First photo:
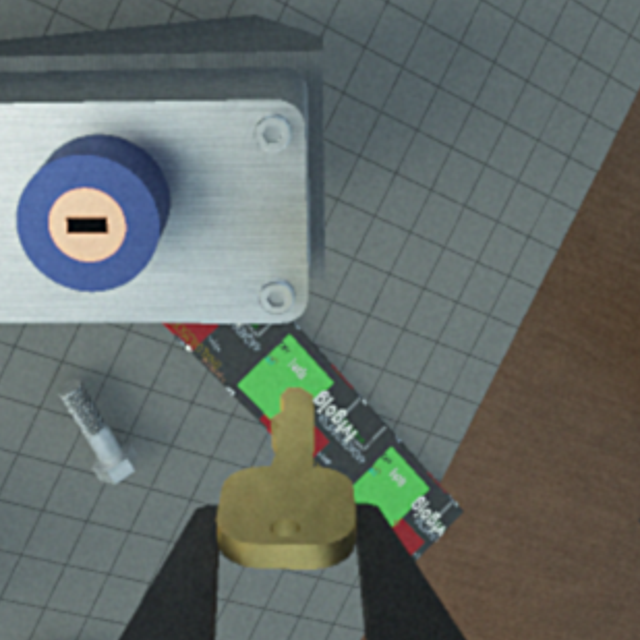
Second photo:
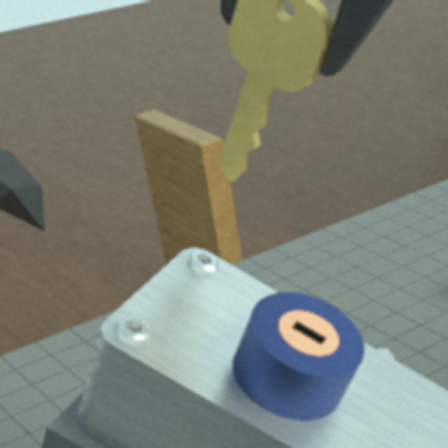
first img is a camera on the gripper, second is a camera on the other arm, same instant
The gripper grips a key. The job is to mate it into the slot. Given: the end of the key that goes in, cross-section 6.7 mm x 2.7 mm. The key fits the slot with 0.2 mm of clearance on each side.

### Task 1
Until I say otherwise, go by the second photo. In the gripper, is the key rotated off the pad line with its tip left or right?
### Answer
Left

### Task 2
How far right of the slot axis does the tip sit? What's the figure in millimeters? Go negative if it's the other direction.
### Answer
-26.7

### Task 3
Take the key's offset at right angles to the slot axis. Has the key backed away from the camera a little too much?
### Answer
Yes

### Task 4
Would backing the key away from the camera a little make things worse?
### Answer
Yes
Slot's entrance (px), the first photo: (87, 225)
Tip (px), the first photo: (294, 394)
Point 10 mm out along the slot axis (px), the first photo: (74, 246)
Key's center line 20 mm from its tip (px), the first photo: (290, 458)
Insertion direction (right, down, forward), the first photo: [0.07, -0.29, 0.95]
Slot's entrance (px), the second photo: (309, 333)
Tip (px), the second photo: (231, 177)
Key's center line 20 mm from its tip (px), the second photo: (258, 98)
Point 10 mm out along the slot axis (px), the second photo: (326, 296)
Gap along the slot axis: 3.9 mm
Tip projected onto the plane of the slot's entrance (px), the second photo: (226, 191)
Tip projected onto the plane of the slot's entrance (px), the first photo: (295, 383)
